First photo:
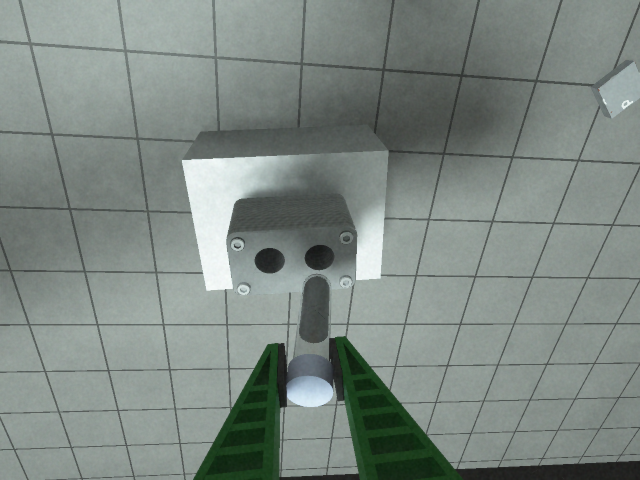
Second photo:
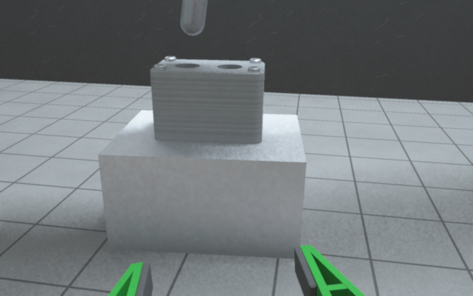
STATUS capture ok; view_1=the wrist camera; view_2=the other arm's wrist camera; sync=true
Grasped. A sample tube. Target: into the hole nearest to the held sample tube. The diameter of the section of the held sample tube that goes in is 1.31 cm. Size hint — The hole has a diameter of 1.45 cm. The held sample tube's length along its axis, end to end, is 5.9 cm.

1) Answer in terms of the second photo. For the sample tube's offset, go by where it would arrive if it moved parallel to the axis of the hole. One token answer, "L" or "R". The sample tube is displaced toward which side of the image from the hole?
R
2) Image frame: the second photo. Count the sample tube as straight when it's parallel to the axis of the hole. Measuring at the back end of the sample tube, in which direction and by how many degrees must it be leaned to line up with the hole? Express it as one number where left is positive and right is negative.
+8.1°
